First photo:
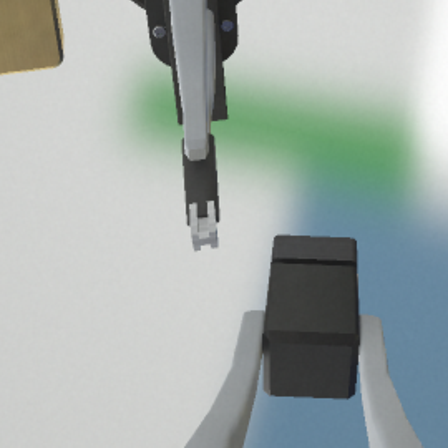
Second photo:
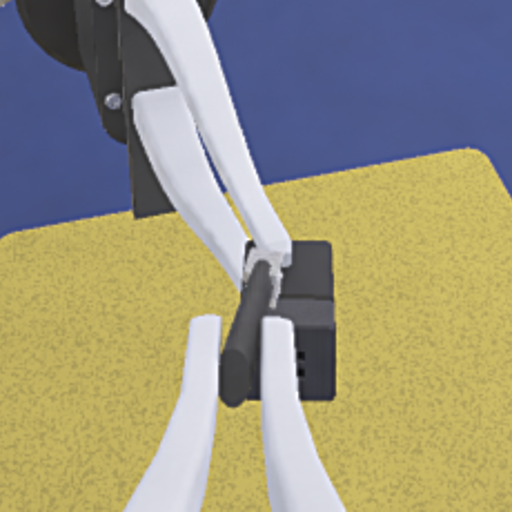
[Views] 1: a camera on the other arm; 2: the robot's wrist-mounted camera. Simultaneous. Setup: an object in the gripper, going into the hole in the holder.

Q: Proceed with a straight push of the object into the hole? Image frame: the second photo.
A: No. Tilt the object's tail end 6° to the right and 12° further from the camera, pivoting on its tip. Twist it 3° anticlockwise, as seen from its tail end. Move the object 3.9 mm to the right and 22.2 mm further from the camera. Then push it straight in.
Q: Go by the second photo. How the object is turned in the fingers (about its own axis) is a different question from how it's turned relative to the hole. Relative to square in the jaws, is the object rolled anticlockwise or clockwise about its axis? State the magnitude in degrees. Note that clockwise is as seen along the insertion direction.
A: 1° clockwise
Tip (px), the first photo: [204, 241]
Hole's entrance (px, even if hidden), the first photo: [314, 265]
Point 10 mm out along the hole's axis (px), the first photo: [315, 230]
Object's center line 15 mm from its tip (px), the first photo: [201, 188]
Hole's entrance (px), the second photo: [286, 365]
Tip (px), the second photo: [266, 264]
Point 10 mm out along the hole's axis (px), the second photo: [285, 413]
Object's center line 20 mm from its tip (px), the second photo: [247, 331]
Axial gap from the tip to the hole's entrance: 2.4 mm
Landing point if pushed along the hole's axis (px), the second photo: [267, 254]
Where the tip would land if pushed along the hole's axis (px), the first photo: [202, 250]
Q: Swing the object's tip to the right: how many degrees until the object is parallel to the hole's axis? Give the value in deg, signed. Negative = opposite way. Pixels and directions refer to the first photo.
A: -13
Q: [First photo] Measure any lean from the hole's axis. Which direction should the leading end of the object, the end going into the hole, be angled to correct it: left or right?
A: left
